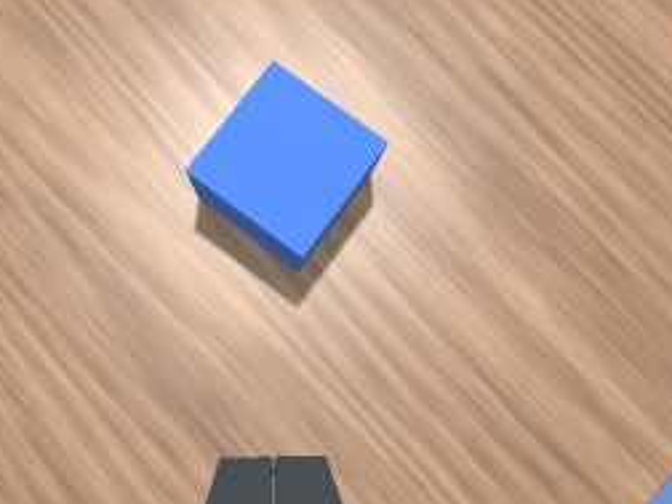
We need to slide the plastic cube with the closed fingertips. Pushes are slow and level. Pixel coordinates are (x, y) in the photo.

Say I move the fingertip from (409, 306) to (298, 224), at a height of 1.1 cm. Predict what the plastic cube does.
It slides, and turns clockwise by about 30° (seen from above).
